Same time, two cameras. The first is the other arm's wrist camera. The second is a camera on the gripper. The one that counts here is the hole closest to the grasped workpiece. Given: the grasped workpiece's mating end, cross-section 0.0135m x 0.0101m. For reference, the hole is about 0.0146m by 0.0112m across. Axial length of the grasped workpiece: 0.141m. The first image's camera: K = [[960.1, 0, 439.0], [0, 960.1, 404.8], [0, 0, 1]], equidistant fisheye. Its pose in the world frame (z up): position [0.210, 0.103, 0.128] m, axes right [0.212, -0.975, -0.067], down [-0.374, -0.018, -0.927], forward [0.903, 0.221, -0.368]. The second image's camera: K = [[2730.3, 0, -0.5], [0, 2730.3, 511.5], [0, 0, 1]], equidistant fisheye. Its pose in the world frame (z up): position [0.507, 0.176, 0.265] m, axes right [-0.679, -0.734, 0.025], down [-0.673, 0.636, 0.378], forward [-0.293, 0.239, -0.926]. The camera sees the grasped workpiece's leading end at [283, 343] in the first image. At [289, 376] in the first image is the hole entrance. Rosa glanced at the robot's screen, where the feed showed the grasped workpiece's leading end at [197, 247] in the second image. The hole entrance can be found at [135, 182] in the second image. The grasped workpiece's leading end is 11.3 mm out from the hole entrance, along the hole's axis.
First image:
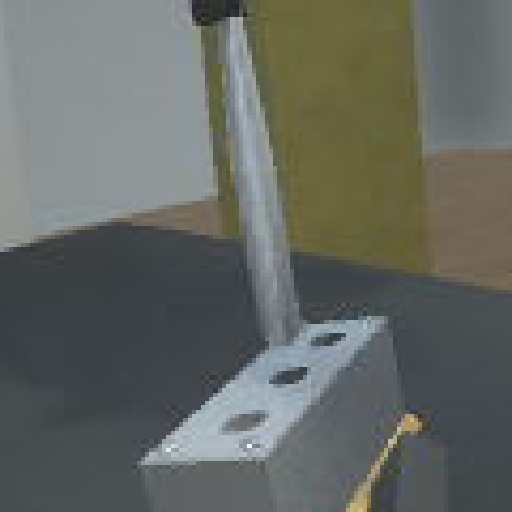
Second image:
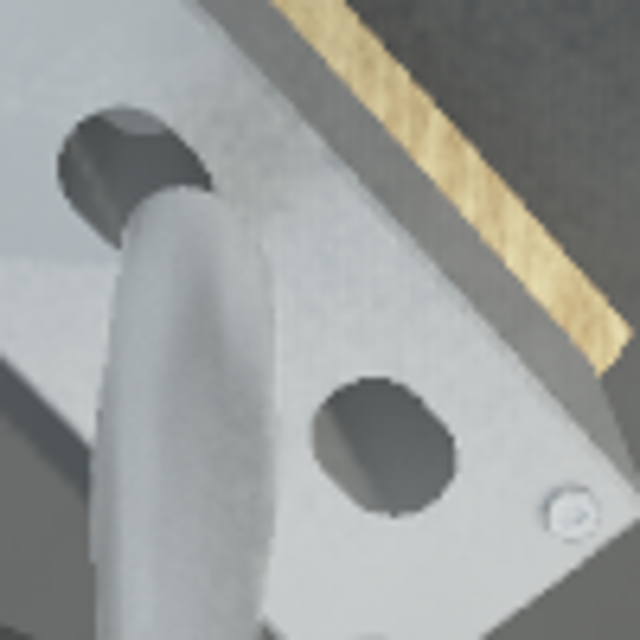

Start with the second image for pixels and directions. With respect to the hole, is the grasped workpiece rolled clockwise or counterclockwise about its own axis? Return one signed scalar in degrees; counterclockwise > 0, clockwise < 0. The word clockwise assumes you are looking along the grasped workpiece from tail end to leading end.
-1.7
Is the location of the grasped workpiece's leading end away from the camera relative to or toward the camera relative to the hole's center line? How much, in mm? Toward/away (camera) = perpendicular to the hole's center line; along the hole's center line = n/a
Away, 2.0 mm
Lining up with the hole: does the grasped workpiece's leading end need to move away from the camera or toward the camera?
Toward
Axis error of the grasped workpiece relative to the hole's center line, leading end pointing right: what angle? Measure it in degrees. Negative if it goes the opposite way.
2.2
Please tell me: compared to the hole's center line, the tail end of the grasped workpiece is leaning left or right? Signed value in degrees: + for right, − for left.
-2.2
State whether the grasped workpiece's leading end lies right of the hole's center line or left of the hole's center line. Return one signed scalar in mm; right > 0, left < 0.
5.0
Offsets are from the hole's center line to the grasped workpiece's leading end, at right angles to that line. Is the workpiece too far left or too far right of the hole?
right
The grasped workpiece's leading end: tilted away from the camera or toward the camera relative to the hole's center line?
Away
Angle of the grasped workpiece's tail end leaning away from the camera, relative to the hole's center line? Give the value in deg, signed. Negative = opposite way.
-2.9
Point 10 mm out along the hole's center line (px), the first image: [282, 343]
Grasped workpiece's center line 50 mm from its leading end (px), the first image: [252, 165]
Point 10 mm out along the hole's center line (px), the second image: [136, 221]
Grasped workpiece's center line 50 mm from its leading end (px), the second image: [185, 476]
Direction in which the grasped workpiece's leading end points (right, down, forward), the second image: [0.08, -0.39, 0.92]
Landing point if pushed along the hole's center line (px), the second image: [194, 202]
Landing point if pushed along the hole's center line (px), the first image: [291, 381]
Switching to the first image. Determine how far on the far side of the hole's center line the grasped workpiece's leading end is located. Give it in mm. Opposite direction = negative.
-5.4
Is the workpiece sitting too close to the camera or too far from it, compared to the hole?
Too close
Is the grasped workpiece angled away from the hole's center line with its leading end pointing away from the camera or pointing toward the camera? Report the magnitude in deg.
Toward, 3.3°
